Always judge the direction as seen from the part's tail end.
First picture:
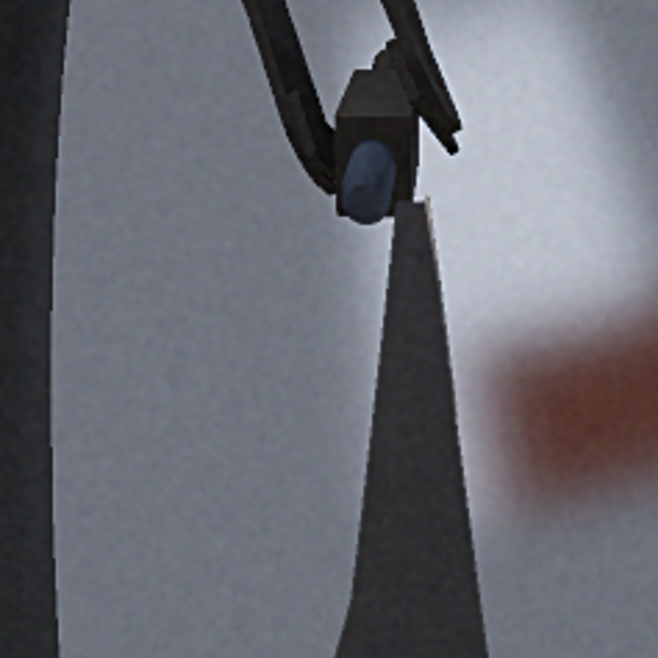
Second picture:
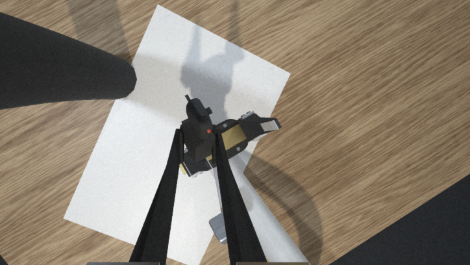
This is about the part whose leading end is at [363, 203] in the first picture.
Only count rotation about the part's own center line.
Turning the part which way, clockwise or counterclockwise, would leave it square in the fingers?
Clockwise

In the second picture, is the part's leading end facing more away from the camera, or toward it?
Away

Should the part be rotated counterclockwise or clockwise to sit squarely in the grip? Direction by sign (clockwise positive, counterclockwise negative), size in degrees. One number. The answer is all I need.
+27.9

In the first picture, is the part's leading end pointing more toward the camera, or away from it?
Toward
